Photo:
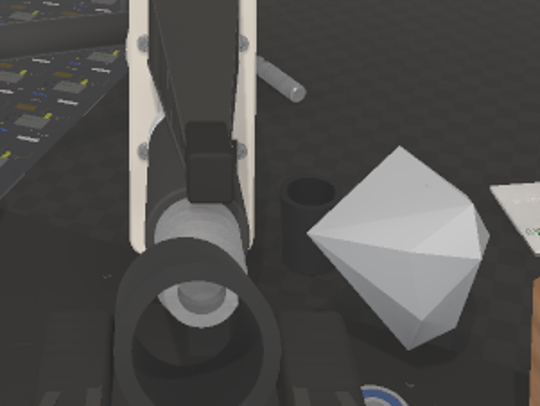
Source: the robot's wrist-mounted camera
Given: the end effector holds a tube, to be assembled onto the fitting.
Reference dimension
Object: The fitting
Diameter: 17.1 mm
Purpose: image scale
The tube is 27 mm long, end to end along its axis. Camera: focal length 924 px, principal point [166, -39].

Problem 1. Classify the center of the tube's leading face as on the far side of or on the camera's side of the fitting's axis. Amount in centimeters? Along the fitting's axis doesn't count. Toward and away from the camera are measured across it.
camera's side, 0.40 cm

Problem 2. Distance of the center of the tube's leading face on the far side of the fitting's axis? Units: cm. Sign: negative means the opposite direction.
-0.40

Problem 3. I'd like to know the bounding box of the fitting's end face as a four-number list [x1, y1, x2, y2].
[164, 256, 239, 327]

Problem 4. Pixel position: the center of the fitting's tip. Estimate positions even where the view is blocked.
[201, 291]

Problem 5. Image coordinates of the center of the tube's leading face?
[184, 308]

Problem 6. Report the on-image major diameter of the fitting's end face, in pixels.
76 px

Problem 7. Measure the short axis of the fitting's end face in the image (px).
71 px

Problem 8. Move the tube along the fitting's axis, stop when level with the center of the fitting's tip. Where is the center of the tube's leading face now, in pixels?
[183, 271]

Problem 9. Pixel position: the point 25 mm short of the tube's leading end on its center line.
[196, 345]

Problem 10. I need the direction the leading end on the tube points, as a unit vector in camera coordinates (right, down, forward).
[-0.04, 0.17, 0.98]

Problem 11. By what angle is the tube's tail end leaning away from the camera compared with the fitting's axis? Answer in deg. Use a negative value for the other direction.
-17

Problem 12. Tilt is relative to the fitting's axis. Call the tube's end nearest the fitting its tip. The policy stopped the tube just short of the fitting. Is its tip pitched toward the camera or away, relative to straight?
Its tip is pitched away from the camera.

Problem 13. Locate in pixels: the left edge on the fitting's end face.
[164, 294]
